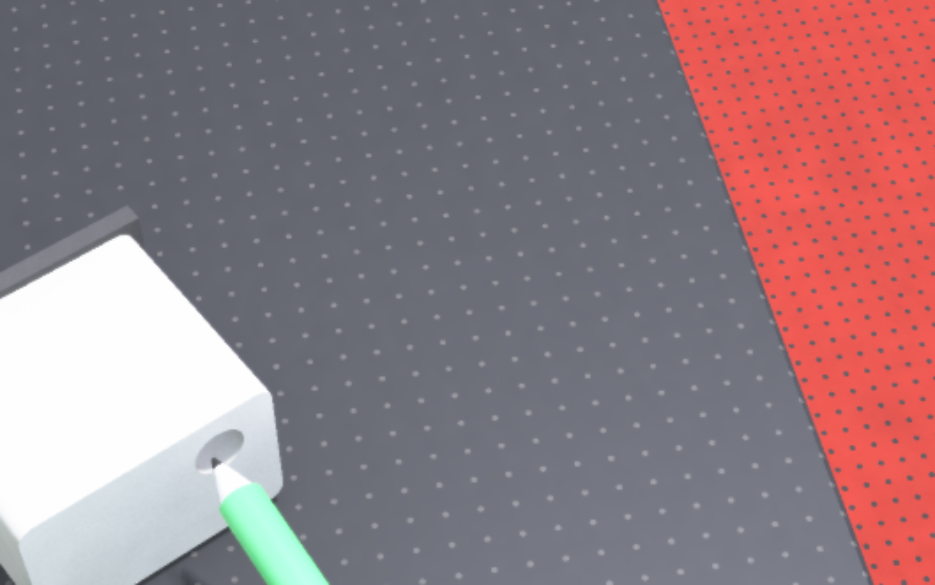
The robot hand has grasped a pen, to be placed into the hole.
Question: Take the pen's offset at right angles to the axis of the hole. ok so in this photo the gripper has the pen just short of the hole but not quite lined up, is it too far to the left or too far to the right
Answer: too far to the left
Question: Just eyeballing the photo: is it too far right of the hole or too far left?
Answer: It's too far left.
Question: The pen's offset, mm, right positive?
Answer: -2 mm
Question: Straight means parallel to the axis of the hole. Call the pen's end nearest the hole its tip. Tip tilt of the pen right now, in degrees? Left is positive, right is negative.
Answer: -5.0°
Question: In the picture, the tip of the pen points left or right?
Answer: right
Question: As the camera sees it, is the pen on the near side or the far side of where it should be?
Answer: the near side
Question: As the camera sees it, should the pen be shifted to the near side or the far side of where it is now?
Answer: the far side
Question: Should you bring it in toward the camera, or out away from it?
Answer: Out away from it
